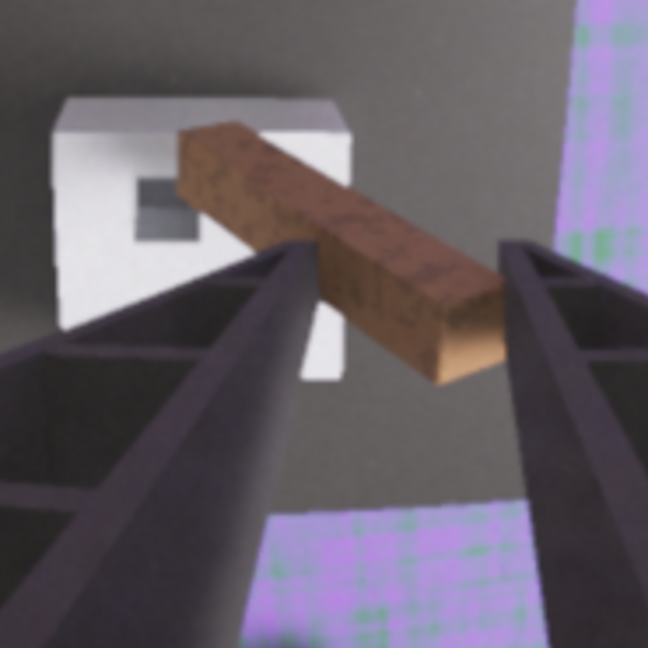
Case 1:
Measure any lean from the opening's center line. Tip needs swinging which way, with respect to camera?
Away from the camera.

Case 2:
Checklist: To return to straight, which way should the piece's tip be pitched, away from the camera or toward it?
The tip should be pitched 4° away from the camera.

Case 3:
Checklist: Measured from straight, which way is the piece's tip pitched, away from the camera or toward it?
The tip is pitched 4° toward the camera.

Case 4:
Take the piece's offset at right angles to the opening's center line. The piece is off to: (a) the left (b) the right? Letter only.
b

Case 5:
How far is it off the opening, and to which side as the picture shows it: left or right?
6.0 mm to the right

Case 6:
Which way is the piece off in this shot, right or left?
It's off to the right.

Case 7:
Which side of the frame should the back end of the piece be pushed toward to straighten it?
Left

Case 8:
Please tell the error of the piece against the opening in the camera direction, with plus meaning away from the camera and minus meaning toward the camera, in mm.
-10.2 mm
